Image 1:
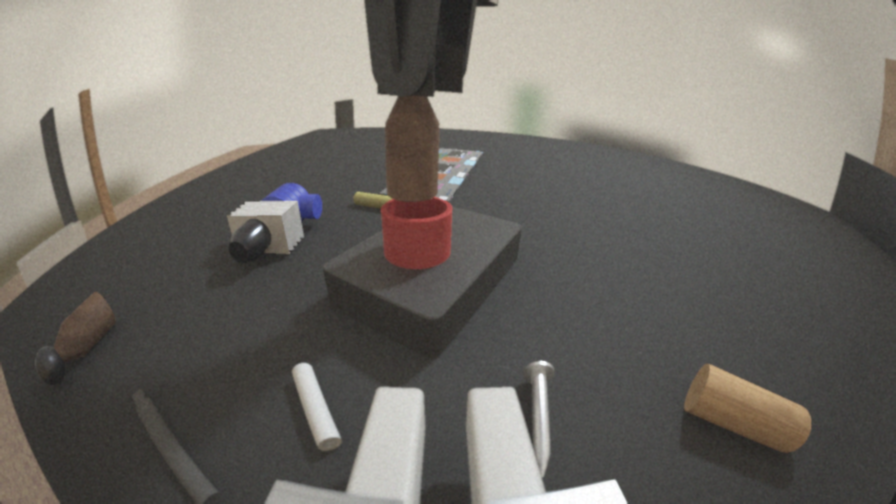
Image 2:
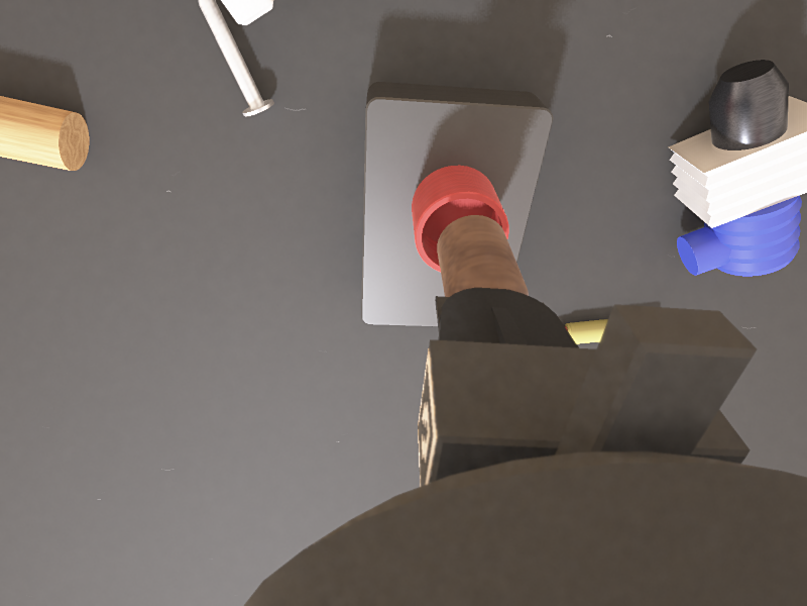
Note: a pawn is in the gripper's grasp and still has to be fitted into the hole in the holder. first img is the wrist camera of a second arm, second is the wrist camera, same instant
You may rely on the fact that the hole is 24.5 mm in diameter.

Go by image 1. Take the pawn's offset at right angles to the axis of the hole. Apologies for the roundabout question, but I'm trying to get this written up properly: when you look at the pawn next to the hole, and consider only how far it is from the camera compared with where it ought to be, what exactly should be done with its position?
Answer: Move it closer to the camera

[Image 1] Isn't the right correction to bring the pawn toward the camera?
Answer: Yes

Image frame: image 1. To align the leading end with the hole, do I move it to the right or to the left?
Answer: right

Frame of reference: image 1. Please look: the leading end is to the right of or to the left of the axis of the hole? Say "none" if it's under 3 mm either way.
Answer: none
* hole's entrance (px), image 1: [416, 206]
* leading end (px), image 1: [412, 193]
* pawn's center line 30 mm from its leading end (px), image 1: [412, 117]
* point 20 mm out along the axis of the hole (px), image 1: [416, 157]
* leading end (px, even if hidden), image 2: [471, 245]
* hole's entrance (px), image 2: [462, 236]
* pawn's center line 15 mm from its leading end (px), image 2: [479, 274]
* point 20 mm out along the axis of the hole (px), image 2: [472, 273]
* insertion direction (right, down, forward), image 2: [-0.04, -0.60, 0.80]
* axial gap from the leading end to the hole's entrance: 5.3 mm
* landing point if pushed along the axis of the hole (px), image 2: [468, 236]
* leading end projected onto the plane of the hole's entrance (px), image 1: [412, 205]

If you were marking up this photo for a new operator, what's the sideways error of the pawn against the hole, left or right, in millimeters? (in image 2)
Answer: Right, 1.9 mm

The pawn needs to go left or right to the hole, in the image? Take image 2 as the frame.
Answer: Left
